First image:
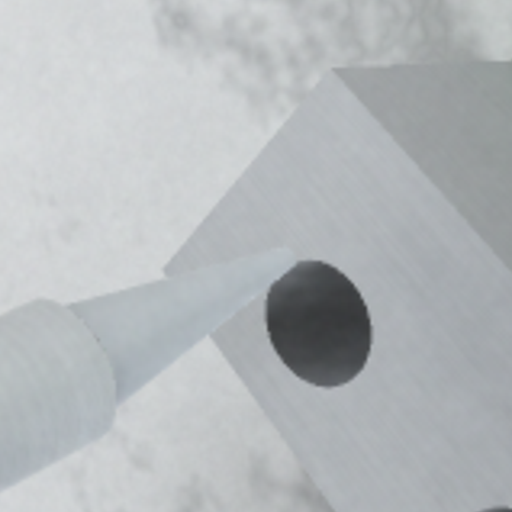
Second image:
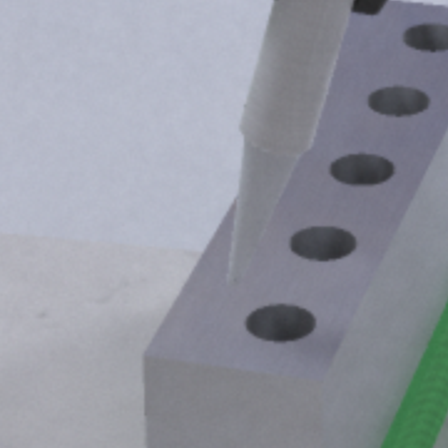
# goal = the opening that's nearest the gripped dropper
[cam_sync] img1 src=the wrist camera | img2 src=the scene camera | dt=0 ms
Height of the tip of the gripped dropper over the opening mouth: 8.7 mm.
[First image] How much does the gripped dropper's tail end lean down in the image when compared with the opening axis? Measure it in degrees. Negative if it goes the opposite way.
12.3
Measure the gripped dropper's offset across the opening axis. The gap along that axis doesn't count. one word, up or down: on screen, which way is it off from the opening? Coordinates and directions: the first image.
up
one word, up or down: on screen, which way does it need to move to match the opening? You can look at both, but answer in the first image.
down
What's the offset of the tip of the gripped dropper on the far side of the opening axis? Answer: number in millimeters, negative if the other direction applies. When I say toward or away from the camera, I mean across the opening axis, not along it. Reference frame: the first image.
-5
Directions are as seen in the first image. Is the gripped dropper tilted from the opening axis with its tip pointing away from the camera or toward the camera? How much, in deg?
toward, 8.9°
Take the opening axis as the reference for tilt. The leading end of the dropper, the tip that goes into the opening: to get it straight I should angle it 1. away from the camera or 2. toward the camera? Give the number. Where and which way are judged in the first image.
1
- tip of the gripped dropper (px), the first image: [287, 257]
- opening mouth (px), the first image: [317, 323]
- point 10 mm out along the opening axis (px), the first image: [256, 334]
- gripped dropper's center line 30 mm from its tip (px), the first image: [66, 368]
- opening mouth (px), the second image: [280, 322]
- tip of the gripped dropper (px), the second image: [232, 284]
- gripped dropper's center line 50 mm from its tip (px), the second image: [304, 34]
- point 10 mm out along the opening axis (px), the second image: [280, 274]
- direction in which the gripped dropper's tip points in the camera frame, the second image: [-0.26, 0.85, 0.46]
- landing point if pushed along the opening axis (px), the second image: [233, 326]
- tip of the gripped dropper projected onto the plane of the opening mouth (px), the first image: [340, 249]
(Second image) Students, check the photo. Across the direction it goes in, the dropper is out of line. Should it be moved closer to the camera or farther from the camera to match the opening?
Farther
